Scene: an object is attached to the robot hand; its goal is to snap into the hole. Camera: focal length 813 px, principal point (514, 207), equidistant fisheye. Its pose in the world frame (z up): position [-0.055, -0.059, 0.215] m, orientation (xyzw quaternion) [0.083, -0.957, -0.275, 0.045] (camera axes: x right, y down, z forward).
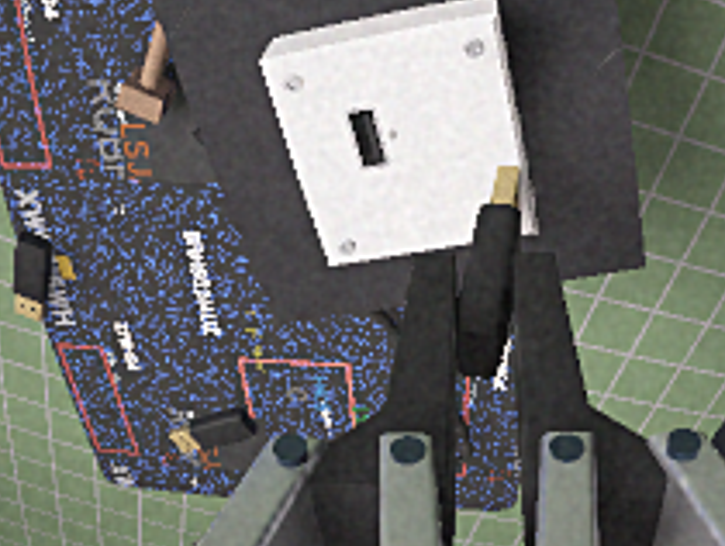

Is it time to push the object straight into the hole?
No. Swing the object's rear end 8° to the right and 14° nearer to the camera, pivoting on its tip. Turn it 10° anticlockwise, as seen from its rear end. Move the object 28.9 mm to the left and 6.3 mm nearer to the camera. Then slide it straight in.
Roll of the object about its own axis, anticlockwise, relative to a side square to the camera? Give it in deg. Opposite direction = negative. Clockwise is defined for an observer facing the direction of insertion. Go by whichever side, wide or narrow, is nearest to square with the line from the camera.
8
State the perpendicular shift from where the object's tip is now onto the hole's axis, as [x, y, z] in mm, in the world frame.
[29.3, -4.4, 0.0]
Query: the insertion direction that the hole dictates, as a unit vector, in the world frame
[0.00, 0.00, -1.00]
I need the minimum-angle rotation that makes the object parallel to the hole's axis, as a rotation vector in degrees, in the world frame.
[14, -7, 0]
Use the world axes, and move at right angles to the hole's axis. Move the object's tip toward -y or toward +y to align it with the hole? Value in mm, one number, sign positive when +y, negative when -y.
-4.4
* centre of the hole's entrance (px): (367, 138)
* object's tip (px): (509, 187)
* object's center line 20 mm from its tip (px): (494, 262)
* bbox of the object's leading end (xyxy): [497, 164, 520, 209]
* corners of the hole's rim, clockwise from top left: (347, 113), (371, 109), (386, 163), (363, 167)
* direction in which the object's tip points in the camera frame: [0.13, -0.70, 0.70]
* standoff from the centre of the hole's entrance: 3.8 mm
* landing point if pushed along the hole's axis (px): (508, 177)
